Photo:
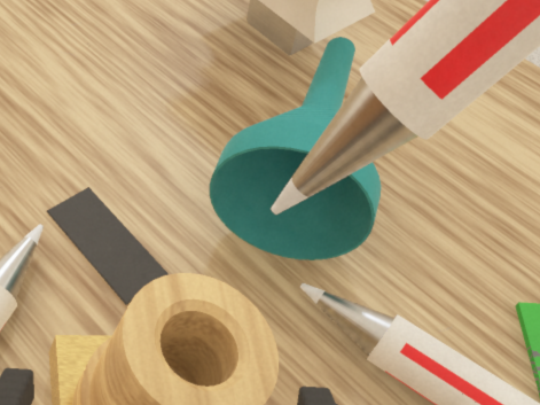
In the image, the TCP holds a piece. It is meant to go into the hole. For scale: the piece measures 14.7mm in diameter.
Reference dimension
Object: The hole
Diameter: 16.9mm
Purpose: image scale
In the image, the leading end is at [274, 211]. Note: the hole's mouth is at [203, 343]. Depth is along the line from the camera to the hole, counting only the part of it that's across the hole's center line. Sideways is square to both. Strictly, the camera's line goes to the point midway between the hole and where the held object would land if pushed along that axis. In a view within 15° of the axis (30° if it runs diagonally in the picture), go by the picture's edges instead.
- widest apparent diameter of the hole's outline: 85 px
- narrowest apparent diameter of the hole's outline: 69 px
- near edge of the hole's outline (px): [181, 372]
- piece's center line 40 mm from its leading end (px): [478, 27]
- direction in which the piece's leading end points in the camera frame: [-0.60, 0.58, 0.55]
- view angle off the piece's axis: 68°
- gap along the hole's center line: 30.2 mm
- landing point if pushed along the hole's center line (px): [209, 299]

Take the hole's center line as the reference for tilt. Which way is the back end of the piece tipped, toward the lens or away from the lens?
Away from the lens

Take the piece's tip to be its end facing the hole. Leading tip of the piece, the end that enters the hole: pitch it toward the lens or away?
Away

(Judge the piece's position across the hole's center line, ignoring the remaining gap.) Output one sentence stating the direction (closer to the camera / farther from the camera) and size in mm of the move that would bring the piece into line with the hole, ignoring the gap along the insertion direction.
Move it 9.8 mm closer to the camera.

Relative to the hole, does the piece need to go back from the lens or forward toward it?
Forward toward the lens, 9.8 mm.

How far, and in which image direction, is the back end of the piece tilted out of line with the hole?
10° to the right

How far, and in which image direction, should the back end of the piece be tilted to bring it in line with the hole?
10° to the left
